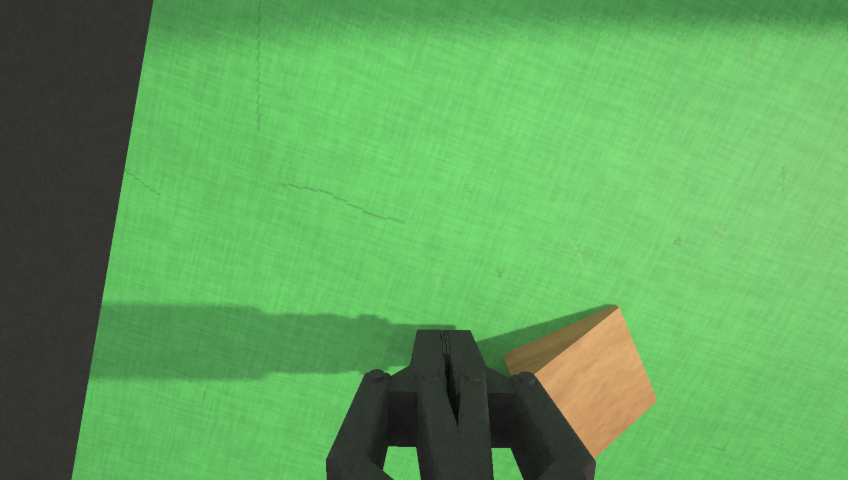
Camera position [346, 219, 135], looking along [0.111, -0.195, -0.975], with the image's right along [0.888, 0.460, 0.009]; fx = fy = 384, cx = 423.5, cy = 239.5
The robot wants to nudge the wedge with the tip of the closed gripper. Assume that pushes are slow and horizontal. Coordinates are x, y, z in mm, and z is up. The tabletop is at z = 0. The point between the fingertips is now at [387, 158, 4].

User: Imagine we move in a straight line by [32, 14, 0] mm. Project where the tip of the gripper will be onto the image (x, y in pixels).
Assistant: [535, 357]

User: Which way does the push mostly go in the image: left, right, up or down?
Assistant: right

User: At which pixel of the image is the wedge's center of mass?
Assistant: [572, 393]

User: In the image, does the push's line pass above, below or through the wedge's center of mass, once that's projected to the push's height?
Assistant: Above it

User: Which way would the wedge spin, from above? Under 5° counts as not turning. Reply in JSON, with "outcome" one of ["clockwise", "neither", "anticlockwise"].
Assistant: {"outcome": "clockwise"}

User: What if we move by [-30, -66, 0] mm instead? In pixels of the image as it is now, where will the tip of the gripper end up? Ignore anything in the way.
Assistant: [298, 454]
